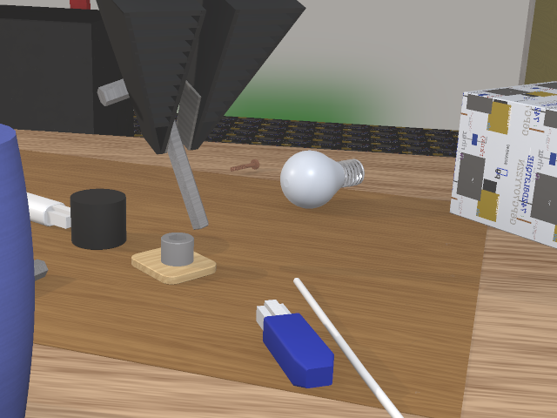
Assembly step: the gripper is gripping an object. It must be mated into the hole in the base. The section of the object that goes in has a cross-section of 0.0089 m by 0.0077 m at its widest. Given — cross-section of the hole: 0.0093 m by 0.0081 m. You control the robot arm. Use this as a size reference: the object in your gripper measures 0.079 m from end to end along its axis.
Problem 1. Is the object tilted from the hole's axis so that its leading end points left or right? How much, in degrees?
18 degrees right
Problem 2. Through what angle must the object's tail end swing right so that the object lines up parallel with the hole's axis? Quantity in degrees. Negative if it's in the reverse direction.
+18
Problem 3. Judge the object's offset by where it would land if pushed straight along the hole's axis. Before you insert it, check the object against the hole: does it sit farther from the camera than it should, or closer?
Farther
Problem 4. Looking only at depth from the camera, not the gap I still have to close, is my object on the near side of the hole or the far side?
It's on the far side.
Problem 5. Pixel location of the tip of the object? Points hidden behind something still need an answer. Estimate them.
[201, 226]
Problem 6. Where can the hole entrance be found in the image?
[177, 237]
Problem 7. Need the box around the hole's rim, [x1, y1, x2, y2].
[168, 234, 186, 240]
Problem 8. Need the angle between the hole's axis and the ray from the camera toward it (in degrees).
70
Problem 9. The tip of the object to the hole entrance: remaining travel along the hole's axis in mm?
3 mm
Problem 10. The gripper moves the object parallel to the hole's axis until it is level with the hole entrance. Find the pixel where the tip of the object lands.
[201, 233]
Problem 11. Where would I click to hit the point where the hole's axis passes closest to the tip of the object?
[177, 231]
